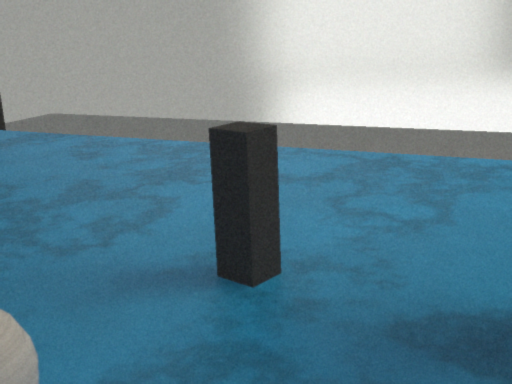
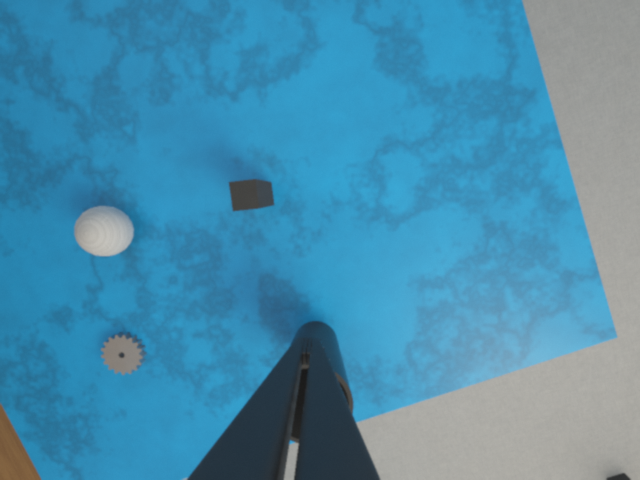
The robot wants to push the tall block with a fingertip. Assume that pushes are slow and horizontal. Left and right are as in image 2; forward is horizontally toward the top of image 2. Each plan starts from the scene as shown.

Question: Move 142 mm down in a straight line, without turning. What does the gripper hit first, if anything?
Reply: Nothing

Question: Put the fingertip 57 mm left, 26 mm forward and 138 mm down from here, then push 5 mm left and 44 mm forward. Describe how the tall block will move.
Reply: It starts to tip over.

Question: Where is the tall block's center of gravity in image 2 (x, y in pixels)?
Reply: [254, 195]
